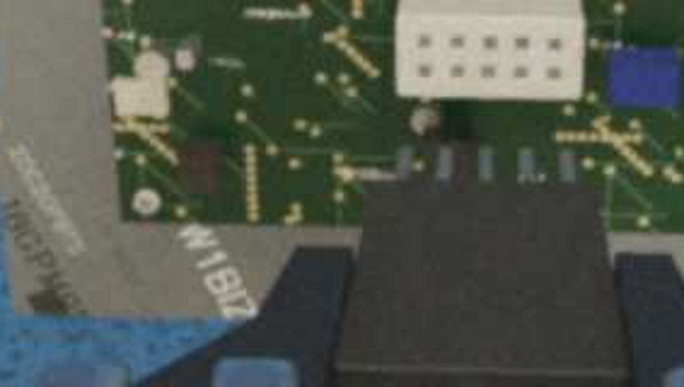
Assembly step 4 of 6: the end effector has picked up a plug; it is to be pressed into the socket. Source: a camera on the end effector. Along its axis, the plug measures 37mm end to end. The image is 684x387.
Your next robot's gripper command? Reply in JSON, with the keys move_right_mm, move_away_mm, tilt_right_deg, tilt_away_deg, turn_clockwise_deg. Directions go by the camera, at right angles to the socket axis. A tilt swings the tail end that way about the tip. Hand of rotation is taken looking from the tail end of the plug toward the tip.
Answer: {"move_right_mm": 0.2, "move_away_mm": -0.2, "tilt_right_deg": 0, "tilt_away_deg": 0, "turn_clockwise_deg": 0}
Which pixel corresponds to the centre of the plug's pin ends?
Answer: (485, 170)
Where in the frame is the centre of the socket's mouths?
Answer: (489, 58)
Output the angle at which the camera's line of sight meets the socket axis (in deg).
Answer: 29
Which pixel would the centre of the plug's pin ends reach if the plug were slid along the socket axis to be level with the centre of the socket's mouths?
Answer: (488, 59)
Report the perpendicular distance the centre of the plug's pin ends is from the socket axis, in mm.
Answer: 0
